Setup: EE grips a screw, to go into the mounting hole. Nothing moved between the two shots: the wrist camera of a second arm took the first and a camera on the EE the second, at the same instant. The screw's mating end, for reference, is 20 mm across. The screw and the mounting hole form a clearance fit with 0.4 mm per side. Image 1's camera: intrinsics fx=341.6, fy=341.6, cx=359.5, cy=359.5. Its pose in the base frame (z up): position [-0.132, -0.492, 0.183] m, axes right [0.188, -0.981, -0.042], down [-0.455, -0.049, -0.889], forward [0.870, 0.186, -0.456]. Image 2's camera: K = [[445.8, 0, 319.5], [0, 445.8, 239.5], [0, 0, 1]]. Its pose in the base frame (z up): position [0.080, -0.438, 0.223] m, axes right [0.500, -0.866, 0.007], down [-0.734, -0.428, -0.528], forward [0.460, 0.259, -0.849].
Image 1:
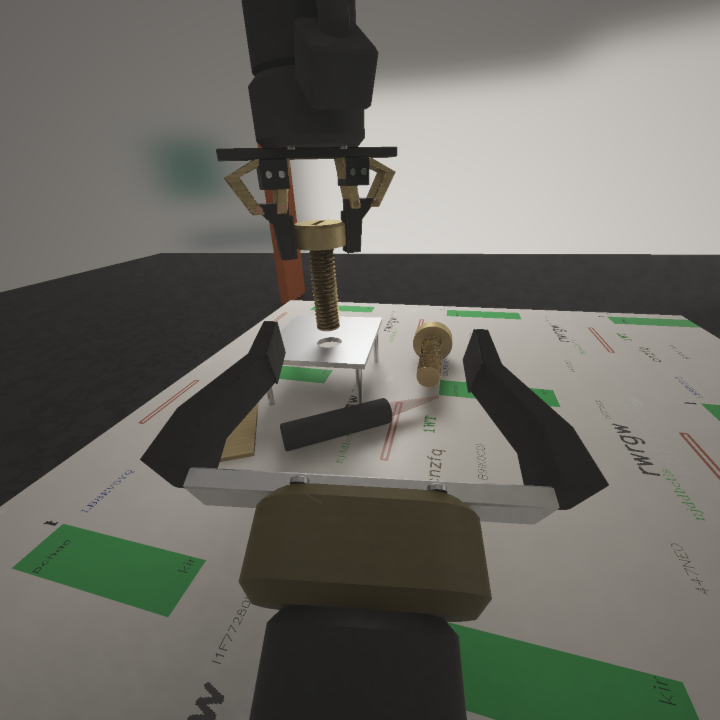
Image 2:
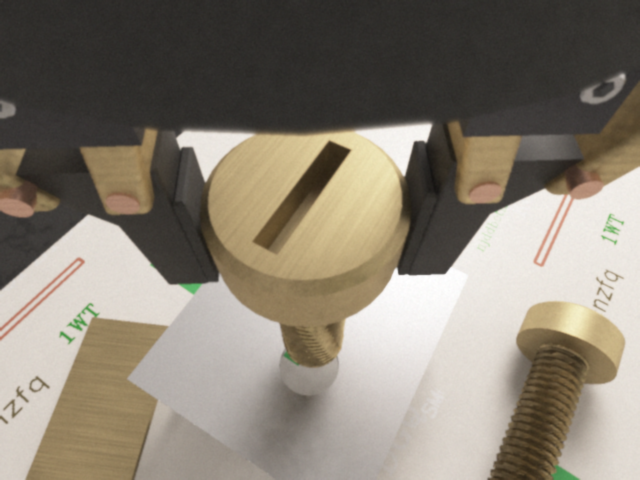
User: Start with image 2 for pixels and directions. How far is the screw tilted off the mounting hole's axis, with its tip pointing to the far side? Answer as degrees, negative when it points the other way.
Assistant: 1
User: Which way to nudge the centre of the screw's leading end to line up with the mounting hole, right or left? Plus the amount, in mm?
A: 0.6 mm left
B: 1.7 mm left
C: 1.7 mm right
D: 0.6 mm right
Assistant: B
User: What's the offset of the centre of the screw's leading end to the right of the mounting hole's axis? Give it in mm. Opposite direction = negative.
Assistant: 1.7
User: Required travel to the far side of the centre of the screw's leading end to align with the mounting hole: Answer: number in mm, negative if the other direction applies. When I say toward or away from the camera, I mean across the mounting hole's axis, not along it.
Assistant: -5.0
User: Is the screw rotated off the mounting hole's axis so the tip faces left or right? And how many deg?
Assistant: right, 1°
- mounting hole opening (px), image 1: [329, 342]
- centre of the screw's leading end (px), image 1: [328, 327]
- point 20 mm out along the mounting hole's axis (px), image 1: [327, 319]
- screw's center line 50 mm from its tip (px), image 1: [322, 266]
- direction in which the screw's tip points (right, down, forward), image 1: [0.05, 0.88, 0.48]
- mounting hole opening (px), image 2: [309, 364]
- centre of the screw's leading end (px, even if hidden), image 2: [313, 339]
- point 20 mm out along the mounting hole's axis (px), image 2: [308, 345]
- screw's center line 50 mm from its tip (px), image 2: [309, 272]
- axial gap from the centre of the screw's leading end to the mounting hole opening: 11.3 mm
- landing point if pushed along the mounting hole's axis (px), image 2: [313, 350]
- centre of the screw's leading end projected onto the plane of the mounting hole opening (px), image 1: [329, 339]
